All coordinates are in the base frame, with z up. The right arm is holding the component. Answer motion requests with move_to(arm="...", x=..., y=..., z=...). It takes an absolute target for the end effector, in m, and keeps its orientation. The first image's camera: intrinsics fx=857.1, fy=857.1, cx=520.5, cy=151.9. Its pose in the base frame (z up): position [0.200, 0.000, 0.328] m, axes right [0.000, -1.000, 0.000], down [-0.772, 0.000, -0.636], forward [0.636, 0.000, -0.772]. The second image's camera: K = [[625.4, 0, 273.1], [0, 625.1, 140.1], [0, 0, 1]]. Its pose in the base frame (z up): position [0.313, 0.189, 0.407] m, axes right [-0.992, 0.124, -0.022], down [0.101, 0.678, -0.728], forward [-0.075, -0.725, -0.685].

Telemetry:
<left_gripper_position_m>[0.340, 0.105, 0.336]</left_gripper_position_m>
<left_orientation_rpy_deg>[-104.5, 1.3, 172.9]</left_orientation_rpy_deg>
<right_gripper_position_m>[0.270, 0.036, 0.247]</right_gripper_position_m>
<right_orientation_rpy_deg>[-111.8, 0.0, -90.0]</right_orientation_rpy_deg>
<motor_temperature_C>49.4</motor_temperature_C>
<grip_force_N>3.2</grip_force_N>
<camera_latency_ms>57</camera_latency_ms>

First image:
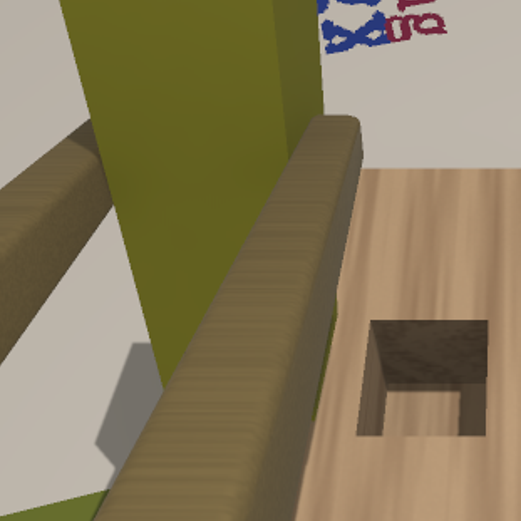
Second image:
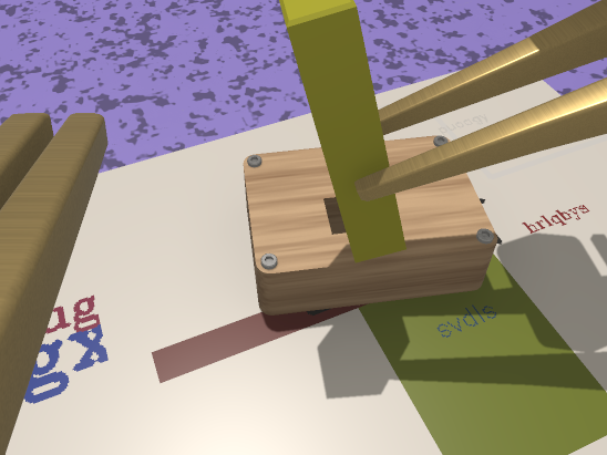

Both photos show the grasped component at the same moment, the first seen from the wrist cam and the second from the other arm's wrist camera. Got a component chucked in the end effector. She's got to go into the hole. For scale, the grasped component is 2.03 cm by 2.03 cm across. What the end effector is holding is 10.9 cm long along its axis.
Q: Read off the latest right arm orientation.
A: [-111.8, 0.0, -90.0]
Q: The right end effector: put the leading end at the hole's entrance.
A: move_to(arm="right", x=0.274, y=0.012, z=0.235)
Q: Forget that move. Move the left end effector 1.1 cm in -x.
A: move_to(arm="left", x=0.329, y=0.105, z=0.336)
